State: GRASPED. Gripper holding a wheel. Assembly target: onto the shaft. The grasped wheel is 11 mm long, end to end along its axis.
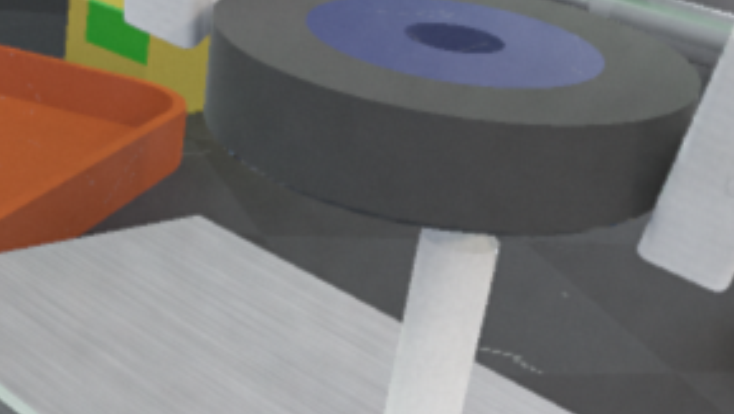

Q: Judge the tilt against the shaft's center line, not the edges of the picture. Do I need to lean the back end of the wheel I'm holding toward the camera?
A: No.

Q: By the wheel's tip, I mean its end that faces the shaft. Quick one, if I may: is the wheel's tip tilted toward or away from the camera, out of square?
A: Away

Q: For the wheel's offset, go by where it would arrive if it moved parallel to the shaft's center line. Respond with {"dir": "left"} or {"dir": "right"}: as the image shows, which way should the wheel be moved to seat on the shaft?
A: {"dir": "right"}

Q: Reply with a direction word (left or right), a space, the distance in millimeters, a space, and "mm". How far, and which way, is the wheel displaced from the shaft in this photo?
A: left 4.4 mm
